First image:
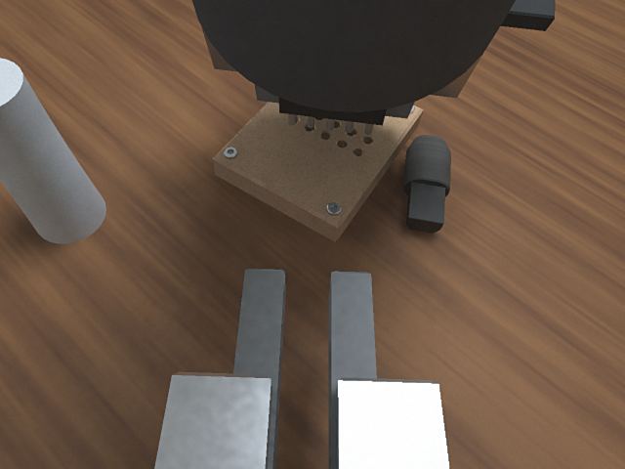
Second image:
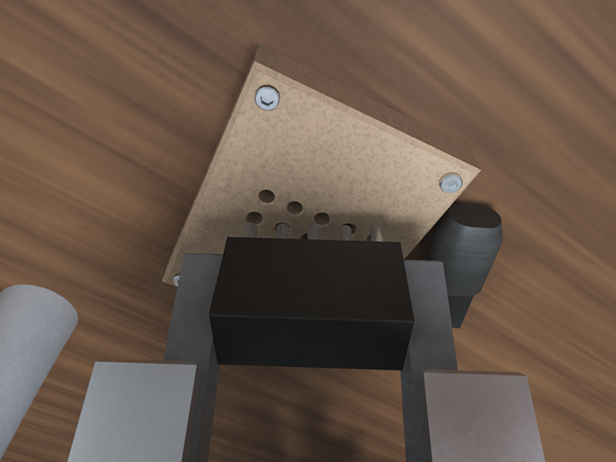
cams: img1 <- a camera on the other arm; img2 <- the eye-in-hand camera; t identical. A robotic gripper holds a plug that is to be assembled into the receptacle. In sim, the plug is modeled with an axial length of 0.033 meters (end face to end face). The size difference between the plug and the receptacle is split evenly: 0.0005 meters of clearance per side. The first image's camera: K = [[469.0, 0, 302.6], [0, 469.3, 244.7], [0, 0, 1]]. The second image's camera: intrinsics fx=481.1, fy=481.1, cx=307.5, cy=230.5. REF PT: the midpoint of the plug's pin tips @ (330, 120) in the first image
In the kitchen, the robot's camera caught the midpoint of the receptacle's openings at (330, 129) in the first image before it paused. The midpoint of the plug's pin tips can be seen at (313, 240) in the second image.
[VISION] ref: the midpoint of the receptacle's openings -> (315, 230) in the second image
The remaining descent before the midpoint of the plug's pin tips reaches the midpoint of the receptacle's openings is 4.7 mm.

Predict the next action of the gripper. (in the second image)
Roll the plug 25° clockwise, as seen from its tail end. Then push it straight in.
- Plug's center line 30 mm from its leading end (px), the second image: (310, 332)
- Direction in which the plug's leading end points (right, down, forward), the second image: [0.03, -0.64, 0.76]
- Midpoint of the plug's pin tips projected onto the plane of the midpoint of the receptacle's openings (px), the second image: (313, 229)
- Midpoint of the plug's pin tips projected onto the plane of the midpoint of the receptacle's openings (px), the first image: (329, 128)
